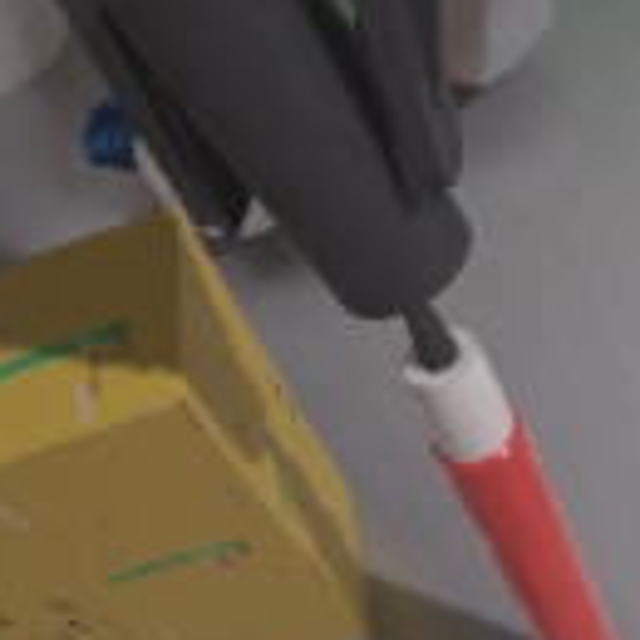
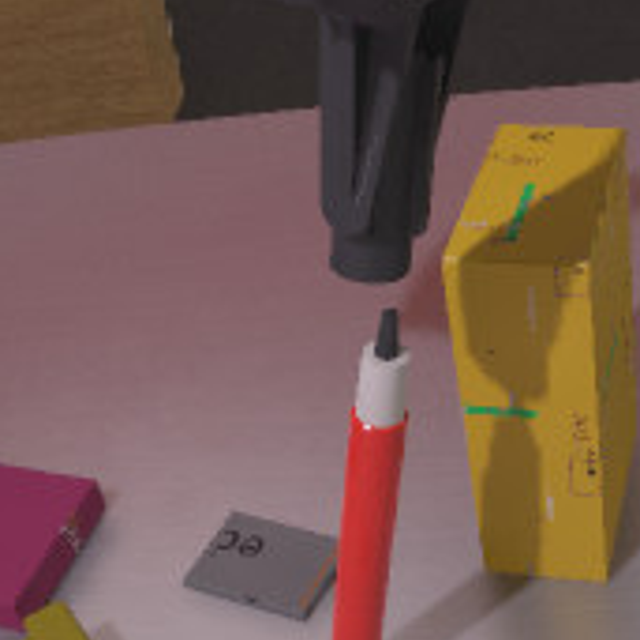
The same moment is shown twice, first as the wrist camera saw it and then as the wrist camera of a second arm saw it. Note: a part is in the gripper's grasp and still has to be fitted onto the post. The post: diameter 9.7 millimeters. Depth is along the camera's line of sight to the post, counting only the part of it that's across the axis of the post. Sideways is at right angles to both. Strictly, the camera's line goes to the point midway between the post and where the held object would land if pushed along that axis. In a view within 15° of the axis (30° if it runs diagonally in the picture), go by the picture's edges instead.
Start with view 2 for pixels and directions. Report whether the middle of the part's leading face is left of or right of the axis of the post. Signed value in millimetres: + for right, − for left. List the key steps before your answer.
Leading end at (370,267), post at (390,312)
Gap along the axis ≈ 9.4 mm
Pushed straight on, it lands at (365,311)
Its miss has a component of 25.1 px left
Scale that way ≈ 5.48 px/mm
Offset = 25.1 / 5.48 = 4.6 mm
Answer: -4.6

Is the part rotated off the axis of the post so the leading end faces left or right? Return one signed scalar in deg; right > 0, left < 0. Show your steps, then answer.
Leading end at (370,267)
10 mm back along its center line: (373,215)
If it were straight, that would be at (375,218)
The difference has a component of 1.9 px left
At about 5.72 px/mm, that's 1.9 / 5.72 = 0.3 mm
Its tail end leans asin(0.3 / 10) = 2° that way, so its leading end points right
Answer: 2

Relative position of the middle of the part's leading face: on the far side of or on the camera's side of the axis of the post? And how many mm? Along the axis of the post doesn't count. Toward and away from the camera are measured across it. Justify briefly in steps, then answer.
View 2: leading end at (370,267), post at (390,312)
View 1: leading end at (403,261), post at (413,301)
Let g be the gap along the axis, d the offset away from view 2's camera, and s the offset to the right in view 2
s ≈ -4.6 mm
In view 2 it looks 7.4 mm out along the axis: 0.84 g + 0.55 d + 0.01 s = 7.4
In view 1 it looks 0.8 mm across the axis (right is positive): -1.0 d - 0.01 s = 0.8
Solving: g = 9.4 mm, d = -0.8 mm
Answer: Camera's side, 0.8 mm

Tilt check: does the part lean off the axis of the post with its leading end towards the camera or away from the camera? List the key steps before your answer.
Leading end at (370,267)
10 mm back along its center line: (373,215)
If it were straight, that would be at (375,218)
The difference has a component of 3.7 px away from the camera
At about 2.83 px/mm, that's 3.7 / 2.83 = 1.3 mm
Its tail end leans asin(1.3 / 10) = 7° that way, so its leading end points towards the camera
Answer: Towards
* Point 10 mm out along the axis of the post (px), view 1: (382,234)
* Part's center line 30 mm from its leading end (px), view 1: (247,38)
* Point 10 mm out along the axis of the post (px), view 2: (396,265)
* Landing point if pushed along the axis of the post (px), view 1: (432,324)

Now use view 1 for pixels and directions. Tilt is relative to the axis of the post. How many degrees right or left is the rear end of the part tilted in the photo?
7° left.

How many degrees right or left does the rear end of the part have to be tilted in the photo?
7° right.

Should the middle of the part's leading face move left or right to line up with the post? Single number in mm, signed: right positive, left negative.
-0.8
